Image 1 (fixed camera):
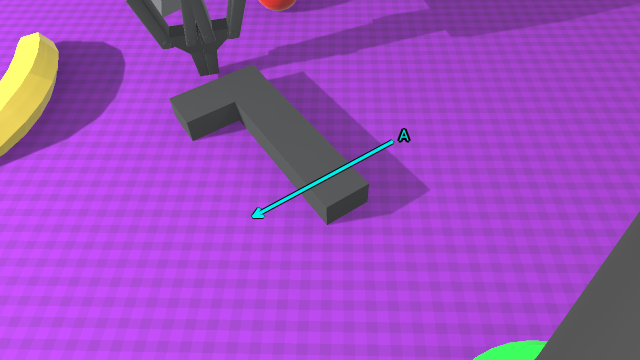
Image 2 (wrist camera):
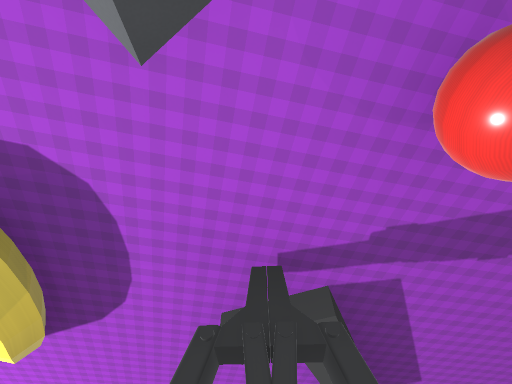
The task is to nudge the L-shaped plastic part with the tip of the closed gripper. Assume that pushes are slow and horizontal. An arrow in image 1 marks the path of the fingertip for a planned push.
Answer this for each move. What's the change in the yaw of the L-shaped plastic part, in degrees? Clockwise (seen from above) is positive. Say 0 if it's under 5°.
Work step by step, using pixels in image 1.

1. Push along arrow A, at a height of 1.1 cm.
Center of mass: (268, 129)
Path: (392, 141) to (253, 216)
Looking along the push, its line passes 5.2 cm left of the center of mass.
Pushing on the left turns it clockwise.
Answer: 42
